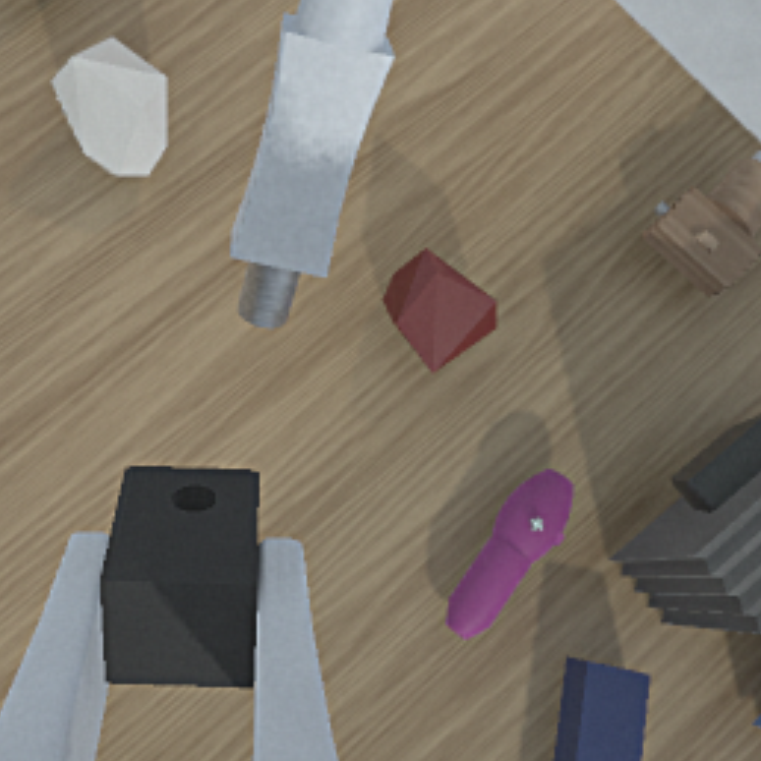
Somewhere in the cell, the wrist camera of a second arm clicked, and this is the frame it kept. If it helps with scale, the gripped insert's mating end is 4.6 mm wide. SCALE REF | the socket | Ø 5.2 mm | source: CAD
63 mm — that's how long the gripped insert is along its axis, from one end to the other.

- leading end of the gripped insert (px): (261, 314)
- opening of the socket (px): (194, 498)
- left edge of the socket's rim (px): (171, 498)
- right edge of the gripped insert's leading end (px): (287, 319)
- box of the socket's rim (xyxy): [171, 485, 216, 511]
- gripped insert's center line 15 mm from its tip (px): (304, 156)
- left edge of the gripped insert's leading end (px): (236, 309)
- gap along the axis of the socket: 30.4 mm
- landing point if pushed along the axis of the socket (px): (251, 584)
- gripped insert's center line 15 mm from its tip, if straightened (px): (268, 146)

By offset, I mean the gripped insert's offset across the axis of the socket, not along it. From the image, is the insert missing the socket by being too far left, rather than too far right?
No

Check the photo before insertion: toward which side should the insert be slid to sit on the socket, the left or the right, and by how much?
The left, 6.4 mm

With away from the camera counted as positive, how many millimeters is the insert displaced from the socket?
-14.9 mm

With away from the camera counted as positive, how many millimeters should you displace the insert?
14.9 mm

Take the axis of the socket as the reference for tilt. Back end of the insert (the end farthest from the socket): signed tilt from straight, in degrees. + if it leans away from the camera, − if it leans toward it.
-6°

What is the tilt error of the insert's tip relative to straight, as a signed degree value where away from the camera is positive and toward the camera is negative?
+6°

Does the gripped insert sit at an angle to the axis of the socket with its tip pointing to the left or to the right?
left

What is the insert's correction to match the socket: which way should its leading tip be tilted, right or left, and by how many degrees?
Right, 11 degrees
